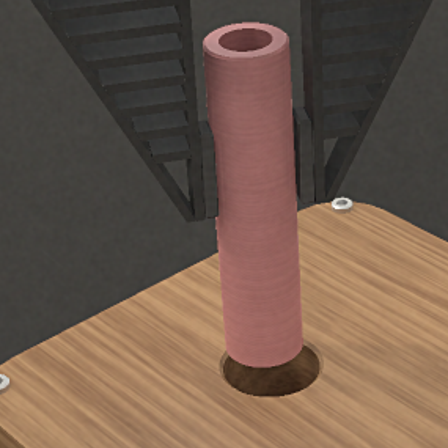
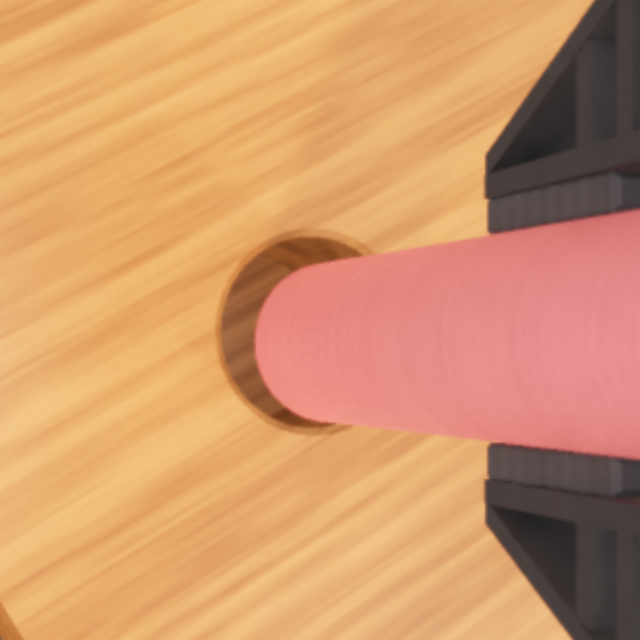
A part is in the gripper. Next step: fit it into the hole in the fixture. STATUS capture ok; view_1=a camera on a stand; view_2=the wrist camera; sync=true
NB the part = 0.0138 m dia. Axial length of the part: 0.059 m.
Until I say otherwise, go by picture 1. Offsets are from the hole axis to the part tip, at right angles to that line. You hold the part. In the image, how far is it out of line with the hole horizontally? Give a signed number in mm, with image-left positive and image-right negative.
+1.1 mm
